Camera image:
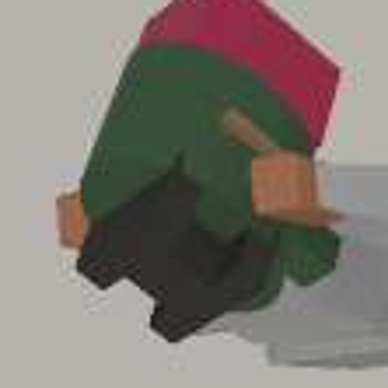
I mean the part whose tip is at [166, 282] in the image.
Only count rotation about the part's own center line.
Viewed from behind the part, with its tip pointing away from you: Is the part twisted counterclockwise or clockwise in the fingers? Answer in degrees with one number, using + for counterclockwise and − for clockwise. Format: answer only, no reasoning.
-24
